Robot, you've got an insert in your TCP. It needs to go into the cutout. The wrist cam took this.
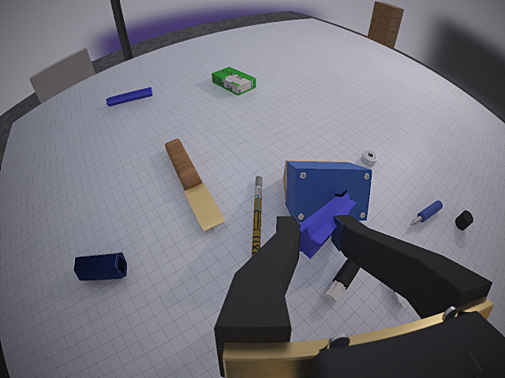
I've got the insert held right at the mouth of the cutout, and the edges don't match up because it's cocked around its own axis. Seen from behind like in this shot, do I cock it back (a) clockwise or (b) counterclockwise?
a
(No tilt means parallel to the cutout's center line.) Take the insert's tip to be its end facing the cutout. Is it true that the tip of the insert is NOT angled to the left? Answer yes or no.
yes
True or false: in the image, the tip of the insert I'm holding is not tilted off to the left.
True
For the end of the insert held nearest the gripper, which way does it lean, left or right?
left
